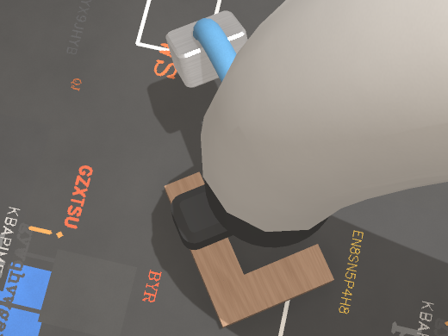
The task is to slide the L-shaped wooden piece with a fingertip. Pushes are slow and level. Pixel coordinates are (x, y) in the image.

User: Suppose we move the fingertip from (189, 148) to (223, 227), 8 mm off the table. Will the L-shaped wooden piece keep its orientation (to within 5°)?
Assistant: Yes.
